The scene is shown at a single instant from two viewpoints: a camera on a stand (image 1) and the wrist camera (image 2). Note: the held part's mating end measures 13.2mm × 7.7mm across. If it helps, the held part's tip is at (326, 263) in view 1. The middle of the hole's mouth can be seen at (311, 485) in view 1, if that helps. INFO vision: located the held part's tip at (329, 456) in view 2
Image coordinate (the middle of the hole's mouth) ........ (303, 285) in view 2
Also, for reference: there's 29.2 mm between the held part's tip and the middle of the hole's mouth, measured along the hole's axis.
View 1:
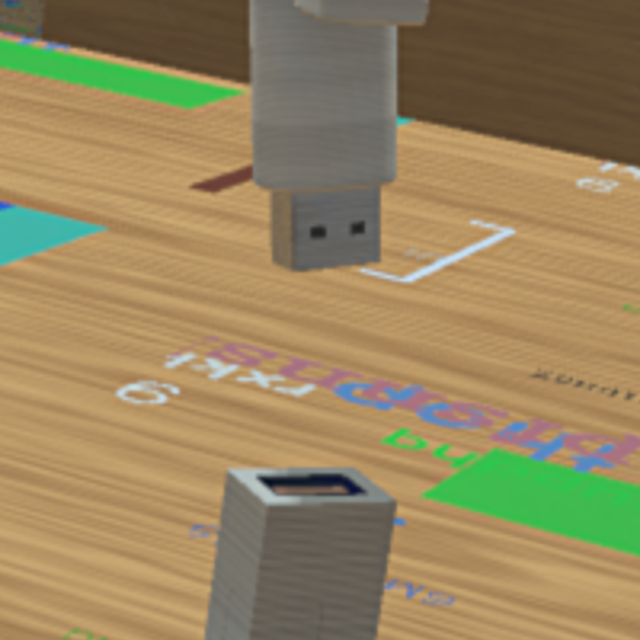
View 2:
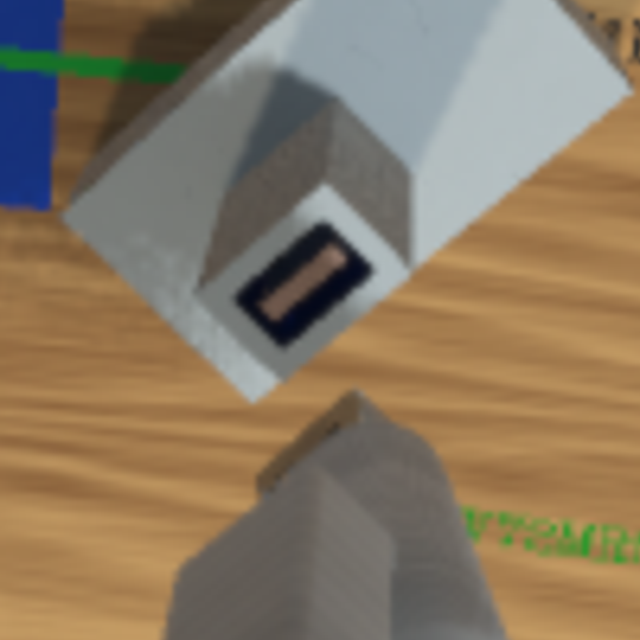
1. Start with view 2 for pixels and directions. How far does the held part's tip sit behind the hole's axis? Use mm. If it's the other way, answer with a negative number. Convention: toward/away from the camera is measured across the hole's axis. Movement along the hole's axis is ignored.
+5.5
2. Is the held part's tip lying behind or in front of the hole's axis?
Behind
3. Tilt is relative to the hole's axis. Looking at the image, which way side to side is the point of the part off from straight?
Left
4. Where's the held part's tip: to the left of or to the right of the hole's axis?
Right
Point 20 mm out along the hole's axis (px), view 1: (331, 344)
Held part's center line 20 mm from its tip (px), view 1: (324, 115)
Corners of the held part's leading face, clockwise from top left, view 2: (251, 476), (354, 384), (408, 436), (306, 525)
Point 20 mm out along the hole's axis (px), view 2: (292, 358)
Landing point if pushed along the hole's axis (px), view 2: (340, 337)
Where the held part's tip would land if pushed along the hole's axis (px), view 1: (297, 467)
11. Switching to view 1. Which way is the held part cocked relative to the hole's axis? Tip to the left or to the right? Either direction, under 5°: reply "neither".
Right
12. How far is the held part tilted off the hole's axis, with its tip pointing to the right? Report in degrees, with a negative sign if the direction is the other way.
+8
